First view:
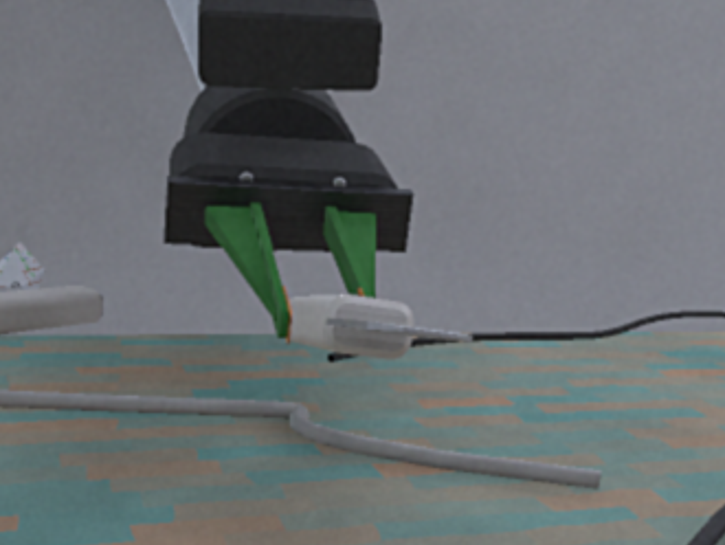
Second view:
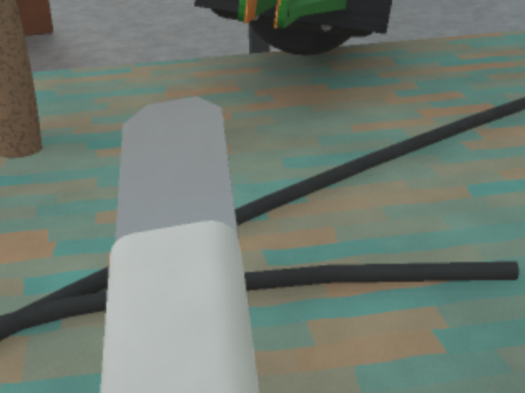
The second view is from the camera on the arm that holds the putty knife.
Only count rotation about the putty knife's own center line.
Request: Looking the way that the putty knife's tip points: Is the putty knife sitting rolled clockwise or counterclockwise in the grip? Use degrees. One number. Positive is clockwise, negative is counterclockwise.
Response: -7
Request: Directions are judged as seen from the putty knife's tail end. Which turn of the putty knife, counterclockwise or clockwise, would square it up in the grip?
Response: clockwise
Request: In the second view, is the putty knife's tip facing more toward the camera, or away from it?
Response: away
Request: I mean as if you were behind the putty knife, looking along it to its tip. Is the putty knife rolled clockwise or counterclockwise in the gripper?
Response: counterclockwise
